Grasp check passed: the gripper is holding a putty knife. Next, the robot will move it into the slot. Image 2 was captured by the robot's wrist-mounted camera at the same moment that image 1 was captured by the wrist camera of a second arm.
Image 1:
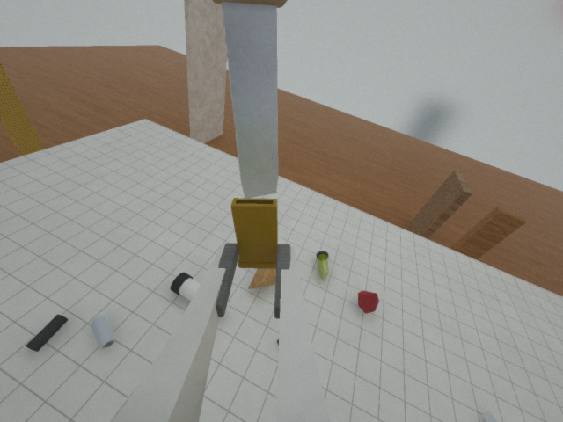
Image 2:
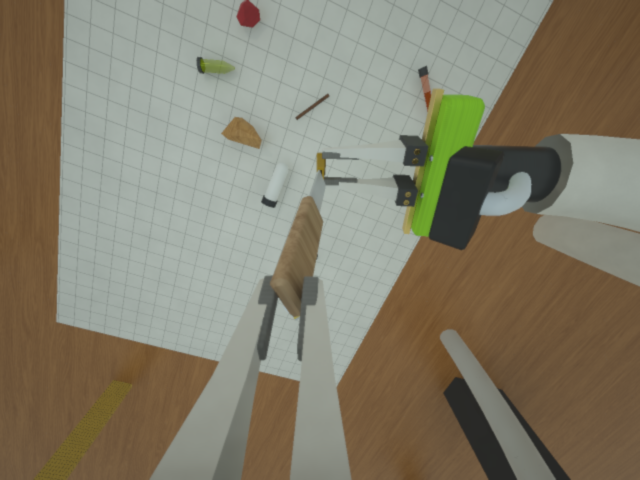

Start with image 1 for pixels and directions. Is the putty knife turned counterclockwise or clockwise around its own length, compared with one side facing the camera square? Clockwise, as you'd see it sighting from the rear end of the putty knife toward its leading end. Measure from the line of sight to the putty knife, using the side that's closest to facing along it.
counterclockwise
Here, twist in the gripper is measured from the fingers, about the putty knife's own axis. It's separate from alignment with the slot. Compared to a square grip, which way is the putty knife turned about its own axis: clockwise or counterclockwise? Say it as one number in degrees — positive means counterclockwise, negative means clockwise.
+23
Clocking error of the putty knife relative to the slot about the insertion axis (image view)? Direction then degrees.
CCW 23 deg
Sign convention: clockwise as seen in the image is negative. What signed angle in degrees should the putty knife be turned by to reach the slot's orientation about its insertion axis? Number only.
-23
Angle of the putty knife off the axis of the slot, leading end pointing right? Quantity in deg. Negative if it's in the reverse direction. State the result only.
0
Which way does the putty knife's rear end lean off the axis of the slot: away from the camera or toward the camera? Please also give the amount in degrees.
away, 5°
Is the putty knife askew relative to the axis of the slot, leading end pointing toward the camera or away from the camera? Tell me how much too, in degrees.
toward, 5°
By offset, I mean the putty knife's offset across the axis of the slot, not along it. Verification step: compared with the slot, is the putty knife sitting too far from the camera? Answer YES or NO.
NO
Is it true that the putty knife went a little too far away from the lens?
No
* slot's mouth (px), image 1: (254, 201)
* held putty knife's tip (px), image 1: (260, 195)
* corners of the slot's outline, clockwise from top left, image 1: (236, 199), (273, 200), (272, 204), (235, 203)
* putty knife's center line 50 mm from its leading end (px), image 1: (252, 46)
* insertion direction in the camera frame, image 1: [0.00, 0.78, 0.62]
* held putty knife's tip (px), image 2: (322, 177)
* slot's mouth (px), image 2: (320, 178)
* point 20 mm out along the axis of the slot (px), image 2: (320, 188)
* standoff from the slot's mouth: 4.3 mm
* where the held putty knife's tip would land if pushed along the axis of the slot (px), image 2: (322, 175)
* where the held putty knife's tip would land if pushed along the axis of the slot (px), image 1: (261, 203)
